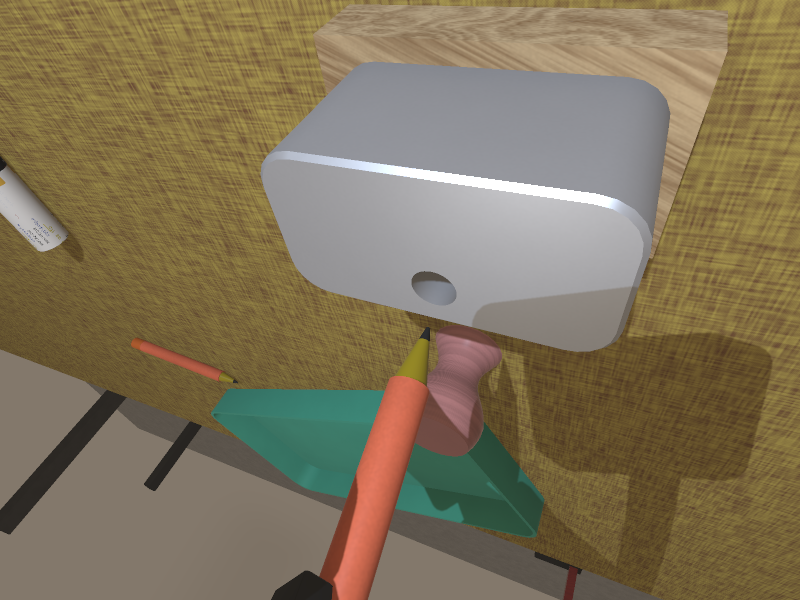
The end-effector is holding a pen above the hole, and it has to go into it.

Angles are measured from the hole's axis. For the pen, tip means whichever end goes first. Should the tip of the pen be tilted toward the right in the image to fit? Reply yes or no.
yes
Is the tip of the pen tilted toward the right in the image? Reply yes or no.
no
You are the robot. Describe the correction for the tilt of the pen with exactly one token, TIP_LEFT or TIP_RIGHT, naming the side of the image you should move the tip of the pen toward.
TIP_RIGHT
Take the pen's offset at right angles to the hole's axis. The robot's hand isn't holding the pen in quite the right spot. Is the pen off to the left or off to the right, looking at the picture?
It's off to the right.
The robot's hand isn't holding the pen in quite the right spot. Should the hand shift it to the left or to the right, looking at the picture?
It should shift it to the left.
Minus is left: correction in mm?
-3 mm
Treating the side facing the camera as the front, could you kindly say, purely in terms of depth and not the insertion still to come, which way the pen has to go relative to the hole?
Toward the front
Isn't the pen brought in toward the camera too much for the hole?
No
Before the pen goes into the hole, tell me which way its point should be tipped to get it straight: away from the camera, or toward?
Away
